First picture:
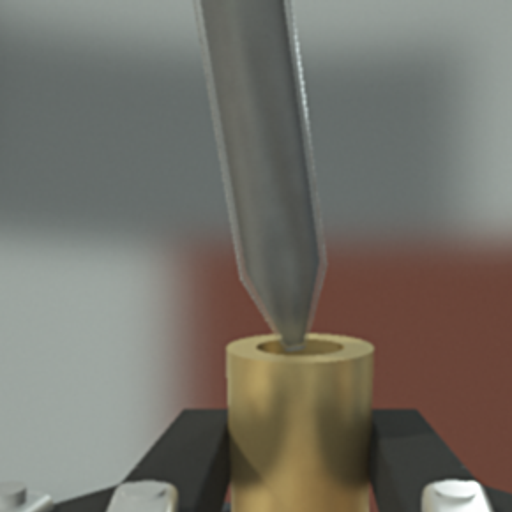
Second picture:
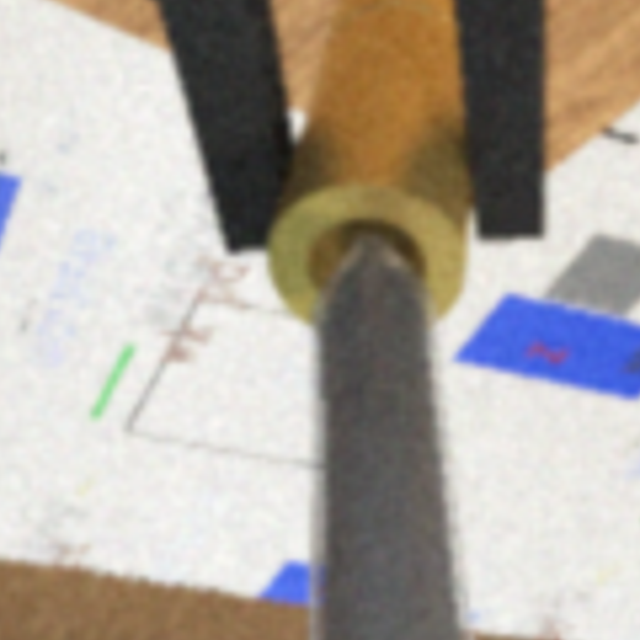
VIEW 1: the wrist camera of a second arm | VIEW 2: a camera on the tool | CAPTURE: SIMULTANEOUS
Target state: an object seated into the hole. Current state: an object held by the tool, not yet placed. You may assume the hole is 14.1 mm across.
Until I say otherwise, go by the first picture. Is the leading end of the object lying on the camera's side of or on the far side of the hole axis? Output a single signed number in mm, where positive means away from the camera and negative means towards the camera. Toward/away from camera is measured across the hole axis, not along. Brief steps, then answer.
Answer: The first picture: tip at x=295, y=348, hole at x=300, y=346
The second picture: tip at x=369, y=244, hole at x=367, y=266
Let g be the gap along the axis, d the offset away from the first picture's camera, and s the offset to the right in the first picture
s ≈ -0.7 mm
In the first picture it looks -0.3 mm out along the axis: 0.98 g + 0.19 d = -0.3
In the second picture it looks -2.4 mm out along the axis: 0.65 g + 0.74 d + 0.19 s = -2.4
Solving: g = 0.3 mm, d = -3.4 mm
So: -3.4

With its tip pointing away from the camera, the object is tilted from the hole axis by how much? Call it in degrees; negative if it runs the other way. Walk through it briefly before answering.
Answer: If it were straight, the object would be seen about 79° from end-on
It's seen about 79° from end-on
Its back end leans 79 - 79 = 0°
So: 0

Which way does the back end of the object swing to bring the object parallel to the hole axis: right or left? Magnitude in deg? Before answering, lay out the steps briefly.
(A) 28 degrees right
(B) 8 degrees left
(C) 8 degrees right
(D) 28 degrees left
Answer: Tip at x=295, y=348
30 mm back along its center line: x=263, y=142
If it were straight, that would be at x=295, y=139
The difference has a component of 31.2 px left
At about 7.05 px/mm, that's 31.2 / 7.05 = 4.4 mm
Its back end leans asin(4.4 / 30) = 8° that way, so its tip points right
So: C
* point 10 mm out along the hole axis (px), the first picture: x=300, y=283
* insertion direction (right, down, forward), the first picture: [0.00, 0.95, 0.30]
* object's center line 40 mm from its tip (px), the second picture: x=386, y=536
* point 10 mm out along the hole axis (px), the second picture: x=356, y=327
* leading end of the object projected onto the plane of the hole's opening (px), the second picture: x=370, y=242
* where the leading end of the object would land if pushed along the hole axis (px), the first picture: x=295, y=351
